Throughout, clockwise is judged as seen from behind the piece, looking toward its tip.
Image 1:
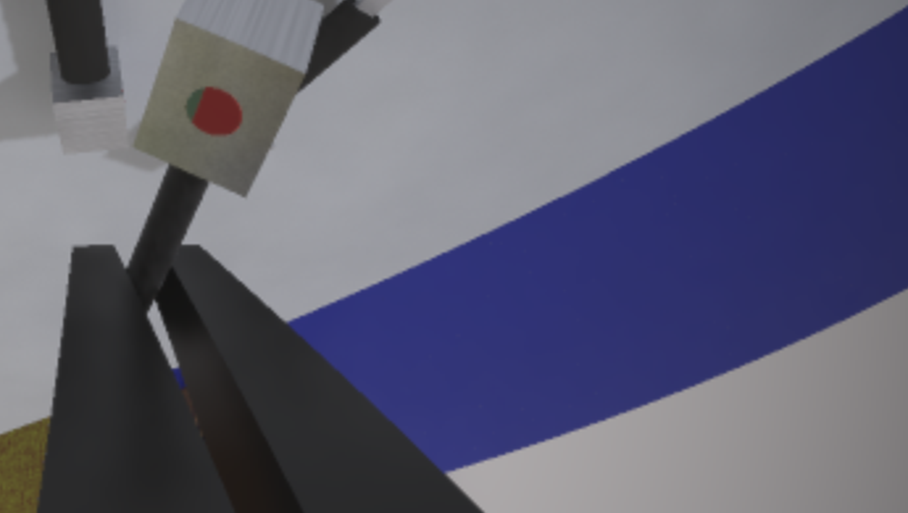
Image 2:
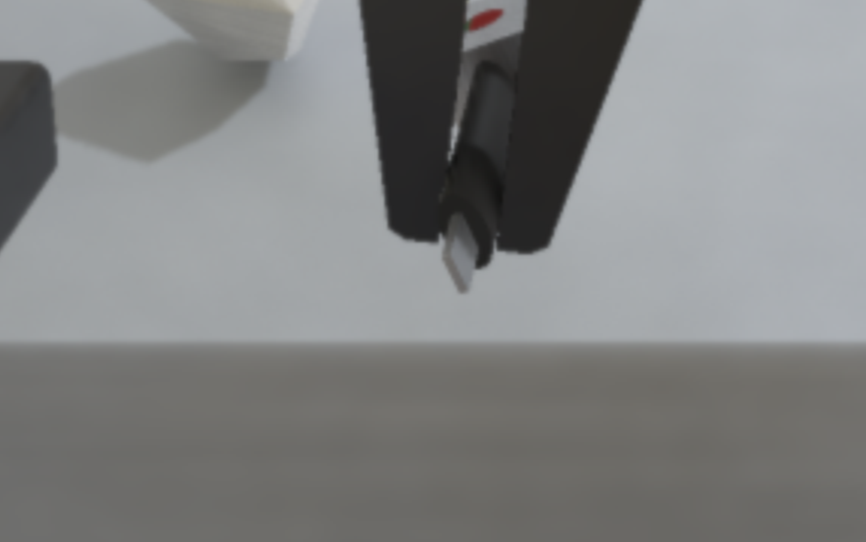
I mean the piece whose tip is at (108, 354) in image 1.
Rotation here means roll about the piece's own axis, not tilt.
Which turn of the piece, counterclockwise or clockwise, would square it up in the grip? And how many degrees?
30° counterclockwise
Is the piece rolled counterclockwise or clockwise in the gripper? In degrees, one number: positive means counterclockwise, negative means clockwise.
-30
